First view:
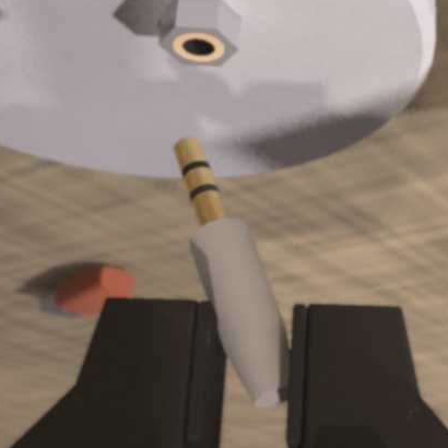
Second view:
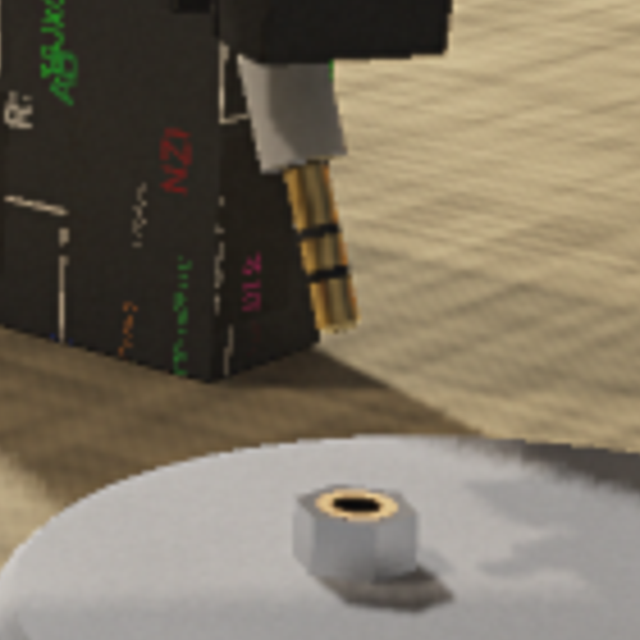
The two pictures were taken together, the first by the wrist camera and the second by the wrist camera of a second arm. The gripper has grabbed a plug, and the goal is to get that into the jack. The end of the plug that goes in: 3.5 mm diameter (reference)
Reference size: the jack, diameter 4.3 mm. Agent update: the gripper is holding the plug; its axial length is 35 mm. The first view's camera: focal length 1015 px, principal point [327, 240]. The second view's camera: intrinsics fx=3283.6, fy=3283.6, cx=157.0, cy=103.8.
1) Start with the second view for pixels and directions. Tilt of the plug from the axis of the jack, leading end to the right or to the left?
right
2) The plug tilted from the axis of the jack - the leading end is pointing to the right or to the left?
right
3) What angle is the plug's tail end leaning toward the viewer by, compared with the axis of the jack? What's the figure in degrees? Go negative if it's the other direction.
-18
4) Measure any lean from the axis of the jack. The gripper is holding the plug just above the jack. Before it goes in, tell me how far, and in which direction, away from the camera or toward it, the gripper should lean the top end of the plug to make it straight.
18 degrees, toward the camera
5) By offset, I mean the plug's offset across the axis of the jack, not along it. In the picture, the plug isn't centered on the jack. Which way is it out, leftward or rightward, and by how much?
Leftward, 2.1 mm
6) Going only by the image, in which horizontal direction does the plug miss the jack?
Leftward
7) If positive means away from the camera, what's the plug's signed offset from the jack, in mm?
-0.8 mm
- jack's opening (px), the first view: [198, 47]
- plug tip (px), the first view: [186, 142]
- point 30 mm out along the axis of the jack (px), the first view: [177, 264]
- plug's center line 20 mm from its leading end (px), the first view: [234, 279]
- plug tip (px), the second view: [340, 331]
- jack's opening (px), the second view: [356, 505]
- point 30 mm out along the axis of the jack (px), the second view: [377, 150]
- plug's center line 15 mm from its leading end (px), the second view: [302, 150]
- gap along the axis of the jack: 15.0 mm
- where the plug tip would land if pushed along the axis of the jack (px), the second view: [331, 507]
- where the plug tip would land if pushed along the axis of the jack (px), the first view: [196, 37]
